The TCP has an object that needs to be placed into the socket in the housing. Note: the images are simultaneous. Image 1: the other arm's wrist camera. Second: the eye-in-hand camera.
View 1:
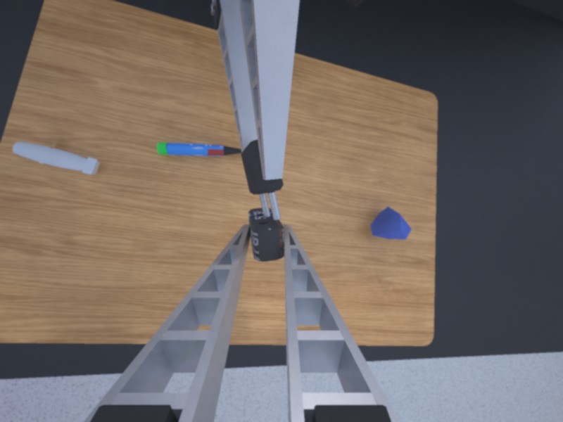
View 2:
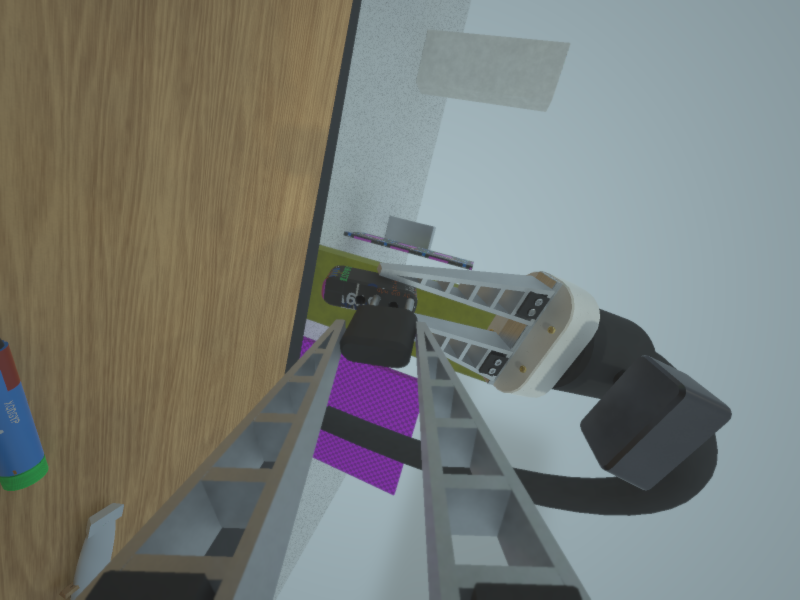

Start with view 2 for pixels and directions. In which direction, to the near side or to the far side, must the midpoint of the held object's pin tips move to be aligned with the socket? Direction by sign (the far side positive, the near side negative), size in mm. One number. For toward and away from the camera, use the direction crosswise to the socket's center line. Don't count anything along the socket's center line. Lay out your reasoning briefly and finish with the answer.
View 2: tip at [393, 299], socket at [376, 303]
View 1: tip at [272, 218], socket at [261, 218]
Let g be the gap along the axis, d the offset away from view 2's camera, and s the offset to the right in view 2
s ≈ 9.1 mm
In view 2 it looks -3.7 mm out along the axis: 0.47 g + 0.88 d - 0.05 s = -3.7
In view 1 it looks -0.3 mm out along the axis: 0.96 g - 0.05 d - 0.28 s = -0.3
Solving: g = 2.1 mm, d = -4.8 mm
So: 4.8

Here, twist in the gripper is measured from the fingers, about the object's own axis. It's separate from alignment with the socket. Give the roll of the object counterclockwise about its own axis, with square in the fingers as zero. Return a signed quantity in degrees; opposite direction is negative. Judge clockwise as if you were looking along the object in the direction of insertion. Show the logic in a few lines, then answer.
Across its tip, its midline runs from [373, 297] to [414, 301]
Square in the fingers, that would run from [373, 296] to [414, 301]
So it's rolled about 1° counterclockwise
So: 1

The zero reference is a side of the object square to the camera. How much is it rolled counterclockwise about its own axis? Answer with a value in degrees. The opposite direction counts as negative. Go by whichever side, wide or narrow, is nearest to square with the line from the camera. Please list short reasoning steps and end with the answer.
Across its tip, its midline runs from [373, 297] to [414, 301]
Square to the camera, that would run from [373, 292] to [413, 306]
So it's rolled about 17° counterclockwise
So: 17

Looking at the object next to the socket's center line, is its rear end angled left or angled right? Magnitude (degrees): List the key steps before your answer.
Tip at [393, 299]
30 mm back along its center line: [380, 334]
If it were straight, that would be at [391, 328]
The difference has a component of 10.0 px left
At about 2.15 px/mm, that's 10.0 / 2.15 = 4.7 mm
Its rear end leans asin(4.7 / 30) = 9° that way, so its tip points right
So: left, 9°

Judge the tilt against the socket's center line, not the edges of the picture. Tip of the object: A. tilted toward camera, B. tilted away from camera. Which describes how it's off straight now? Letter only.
A

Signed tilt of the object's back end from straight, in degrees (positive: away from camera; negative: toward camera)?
+8°

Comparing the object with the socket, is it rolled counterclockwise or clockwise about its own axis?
counterclockwise

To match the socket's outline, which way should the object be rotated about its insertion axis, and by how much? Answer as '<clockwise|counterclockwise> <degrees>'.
clockwise 11
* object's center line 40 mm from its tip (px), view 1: [257, 152]
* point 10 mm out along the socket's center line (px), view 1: [260, 203]
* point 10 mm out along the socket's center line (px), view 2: [375, 311]
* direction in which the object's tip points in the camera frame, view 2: [0.19, -0.51, 0.84]
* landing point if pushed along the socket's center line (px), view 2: [393, 297]
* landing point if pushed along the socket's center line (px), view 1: [272, 221]
